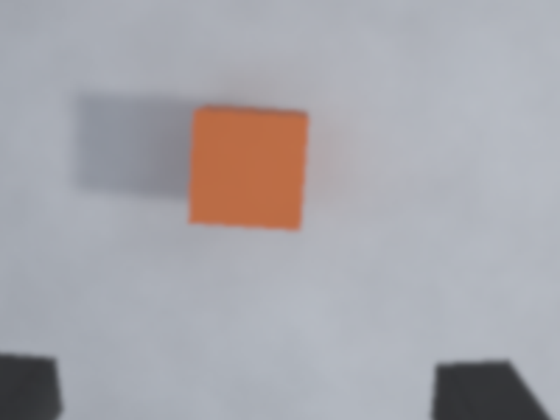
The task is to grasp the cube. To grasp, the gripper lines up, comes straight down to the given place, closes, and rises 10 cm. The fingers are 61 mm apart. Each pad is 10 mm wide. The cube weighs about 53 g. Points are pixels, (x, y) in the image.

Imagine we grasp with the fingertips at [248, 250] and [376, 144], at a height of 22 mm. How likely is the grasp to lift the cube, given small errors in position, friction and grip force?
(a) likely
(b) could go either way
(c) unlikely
c
